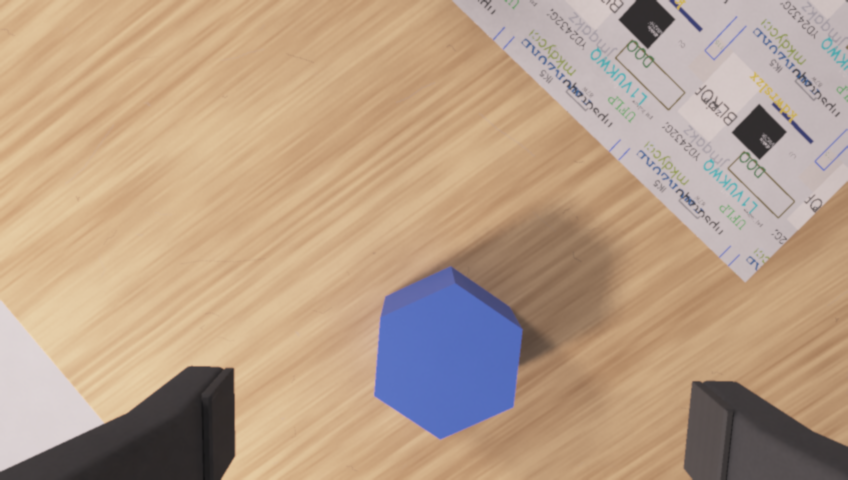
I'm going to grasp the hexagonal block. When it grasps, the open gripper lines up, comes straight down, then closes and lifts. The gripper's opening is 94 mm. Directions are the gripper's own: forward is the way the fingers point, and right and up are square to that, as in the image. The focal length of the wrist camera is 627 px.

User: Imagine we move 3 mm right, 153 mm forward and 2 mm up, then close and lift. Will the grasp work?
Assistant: No.

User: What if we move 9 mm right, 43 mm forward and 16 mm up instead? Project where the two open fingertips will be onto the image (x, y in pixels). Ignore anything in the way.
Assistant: (314, 289) and (658, 299)

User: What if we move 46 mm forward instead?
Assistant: (283, 343) and (618, 353)
